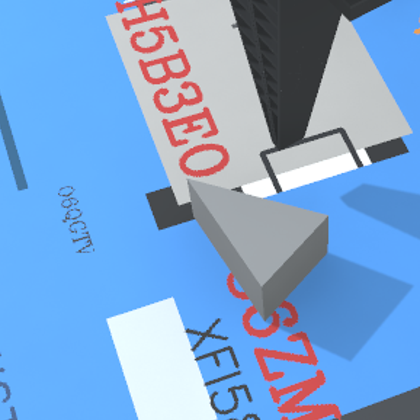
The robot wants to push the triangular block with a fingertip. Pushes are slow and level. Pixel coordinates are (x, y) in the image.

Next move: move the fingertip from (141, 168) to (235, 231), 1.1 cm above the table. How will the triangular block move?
It slides along with almost no turn.
